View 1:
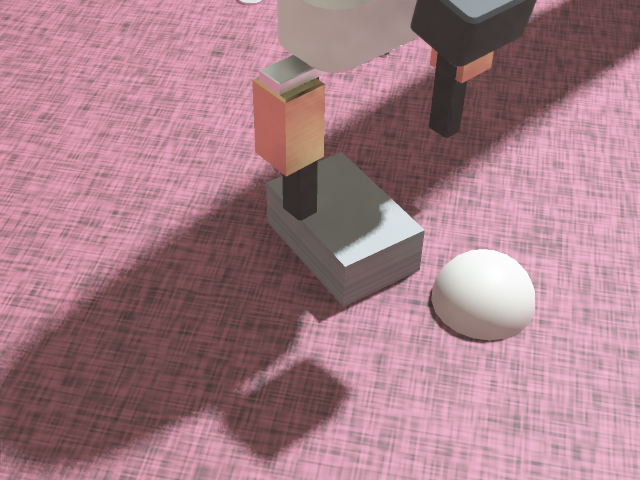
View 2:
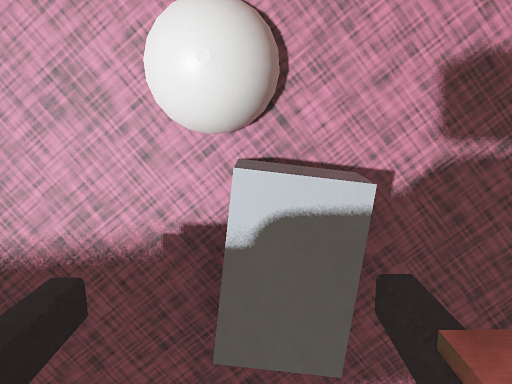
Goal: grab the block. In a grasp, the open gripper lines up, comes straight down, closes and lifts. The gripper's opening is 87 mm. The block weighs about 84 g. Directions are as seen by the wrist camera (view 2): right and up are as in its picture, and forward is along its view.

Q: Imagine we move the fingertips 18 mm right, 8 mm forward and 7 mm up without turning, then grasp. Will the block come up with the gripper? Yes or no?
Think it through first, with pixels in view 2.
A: Open fingertips: [153, 268] and [422, 265]
Their height above the table: 34 mm
Way in: clear.
Between the pads: nothing. They close 6 mm short of it.
Answer: No

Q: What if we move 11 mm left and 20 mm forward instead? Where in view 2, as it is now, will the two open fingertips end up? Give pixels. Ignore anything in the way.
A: [82, 281] and [326, 279]

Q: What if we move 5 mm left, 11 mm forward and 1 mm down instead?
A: [85, 291] and [348, 289]

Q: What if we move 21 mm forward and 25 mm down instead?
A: [113, 349] and [355, 347]

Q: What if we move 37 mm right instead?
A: [208, 297] and [499, 294]
